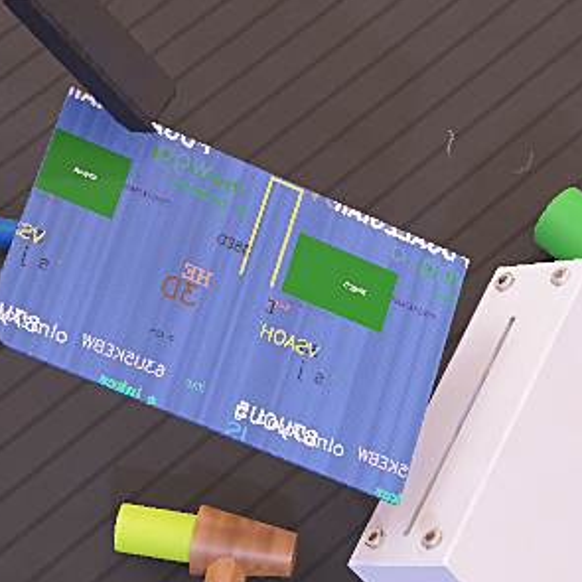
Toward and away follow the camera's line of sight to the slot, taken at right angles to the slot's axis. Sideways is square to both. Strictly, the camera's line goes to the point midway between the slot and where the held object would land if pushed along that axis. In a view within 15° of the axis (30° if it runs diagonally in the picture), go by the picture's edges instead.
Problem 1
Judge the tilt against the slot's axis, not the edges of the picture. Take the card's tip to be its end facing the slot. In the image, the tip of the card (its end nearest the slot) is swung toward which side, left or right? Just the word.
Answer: right
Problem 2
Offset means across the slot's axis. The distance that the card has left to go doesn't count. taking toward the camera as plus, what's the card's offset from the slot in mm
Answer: +3.3 mm
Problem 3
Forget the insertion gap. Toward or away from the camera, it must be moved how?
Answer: Away from the camera
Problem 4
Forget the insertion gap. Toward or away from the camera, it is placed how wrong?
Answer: Too much toward the camera
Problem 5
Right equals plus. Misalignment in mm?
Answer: 1.9 mm
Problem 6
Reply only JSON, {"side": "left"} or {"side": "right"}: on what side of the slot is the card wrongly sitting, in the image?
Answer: {"side": "right"}
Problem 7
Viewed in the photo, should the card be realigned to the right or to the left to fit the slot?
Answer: Left
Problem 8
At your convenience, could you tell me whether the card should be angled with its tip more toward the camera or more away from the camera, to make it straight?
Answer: Away
